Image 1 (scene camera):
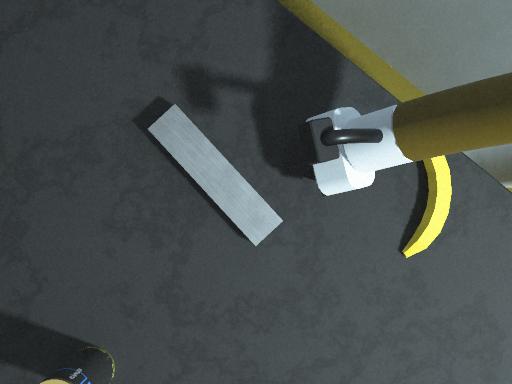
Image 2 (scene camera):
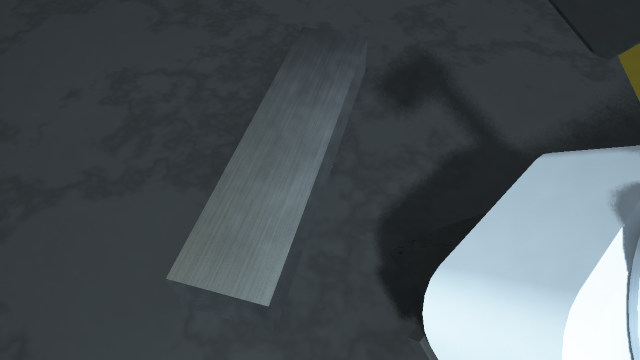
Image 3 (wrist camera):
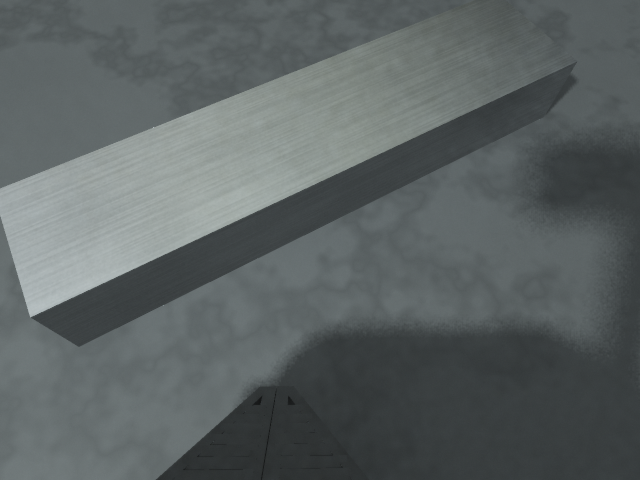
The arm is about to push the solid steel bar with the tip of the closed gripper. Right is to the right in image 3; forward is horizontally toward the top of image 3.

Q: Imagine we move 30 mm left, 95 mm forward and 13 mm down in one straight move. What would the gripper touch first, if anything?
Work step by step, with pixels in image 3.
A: Path of the gripper's tip: [277, 394] to [210, 138]
Height above the table: 13 mm to -1 mm
After 41 mm, a finger hits the solid steel bar at [228, 257].
Answer: The solid steel bar

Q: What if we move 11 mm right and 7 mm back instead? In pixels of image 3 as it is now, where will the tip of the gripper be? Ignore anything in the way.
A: [319, 425]
